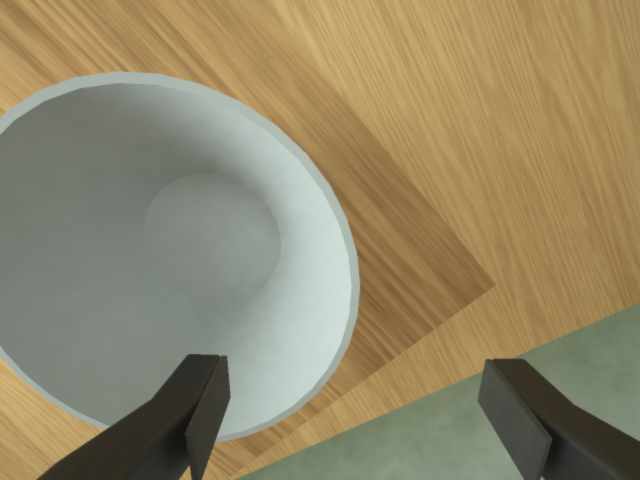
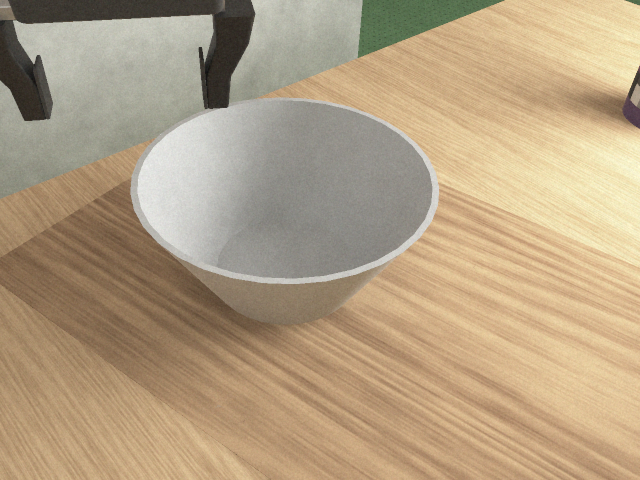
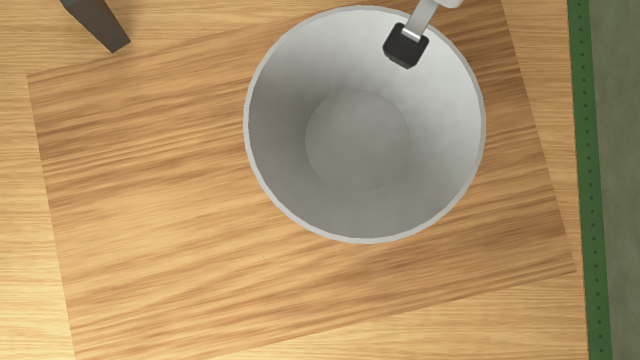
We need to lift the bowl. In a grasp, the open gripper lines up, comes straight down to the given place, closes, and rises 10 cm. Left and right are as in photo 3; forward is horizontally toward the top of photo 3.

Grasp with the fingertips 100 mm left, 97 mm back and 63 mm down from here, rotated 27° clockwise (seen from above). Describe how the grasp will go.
It swings in the fingers, since they grip too far from its center of mass.

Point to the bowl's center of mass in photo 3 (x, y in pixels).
(360, 133)
